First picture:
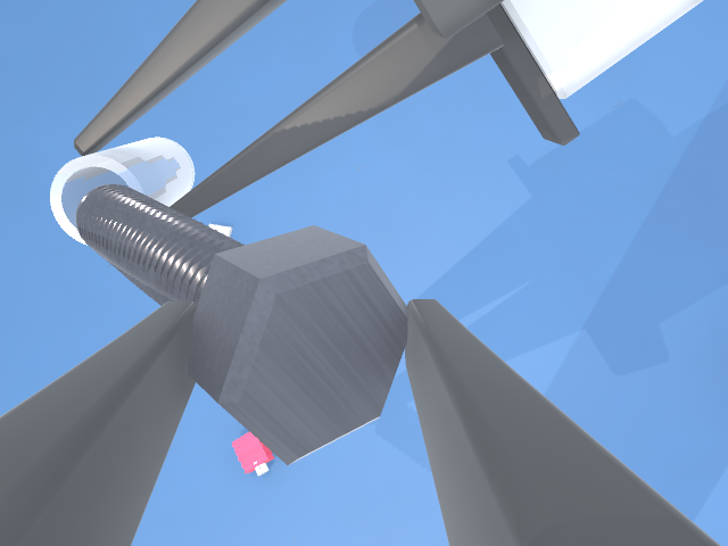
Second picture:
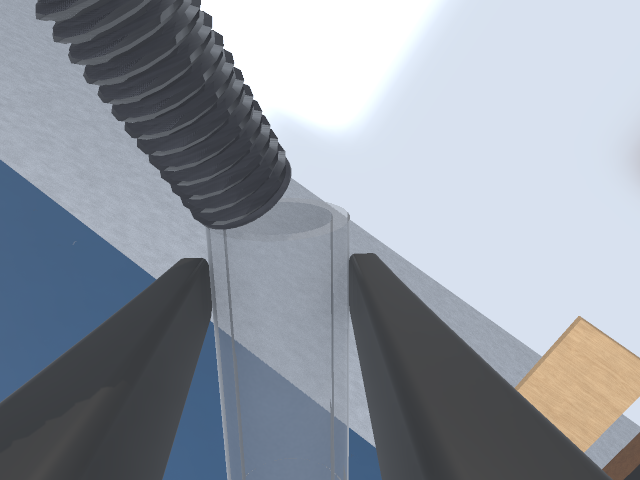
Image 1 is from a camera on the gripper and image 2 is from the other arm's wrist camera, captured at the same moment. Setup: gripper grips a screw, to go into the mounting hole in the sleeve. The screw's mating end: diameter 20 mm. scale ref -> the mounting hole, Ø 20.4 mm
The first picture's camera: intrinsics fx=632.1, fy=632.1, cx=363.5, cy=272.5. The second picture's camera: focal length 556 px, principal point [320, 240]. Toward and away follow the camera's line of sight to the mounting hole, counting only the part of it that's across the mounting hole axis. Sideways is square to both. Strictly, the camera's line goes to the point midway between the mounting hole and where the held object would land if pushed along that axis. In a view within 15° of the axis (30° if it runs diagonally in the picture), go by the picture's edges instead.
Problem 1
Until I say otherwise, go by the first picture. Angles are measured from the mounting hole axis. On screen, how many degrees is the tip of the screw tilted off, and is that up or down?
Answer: 17°, up
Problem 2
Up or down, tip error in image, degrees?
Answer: Up 17°
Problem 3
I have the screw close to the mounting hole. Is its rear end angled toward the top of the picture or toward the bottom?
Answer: Bottom
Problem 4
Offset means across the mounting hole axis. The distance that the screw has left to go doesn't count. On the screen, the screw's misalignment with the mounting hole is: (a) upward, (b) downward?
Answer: (b) downward
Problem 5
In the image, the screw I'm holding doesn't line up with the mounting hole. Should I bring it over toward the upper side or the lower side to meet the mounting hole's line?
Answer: upper
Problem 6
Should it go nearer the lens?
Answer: No
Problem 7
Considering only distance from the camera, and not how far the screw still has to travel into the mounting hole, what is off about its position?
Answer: It is too close to the camera
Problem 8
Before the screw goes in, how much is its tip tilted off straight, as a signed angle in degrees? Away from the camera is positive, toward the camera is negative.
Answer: +30°
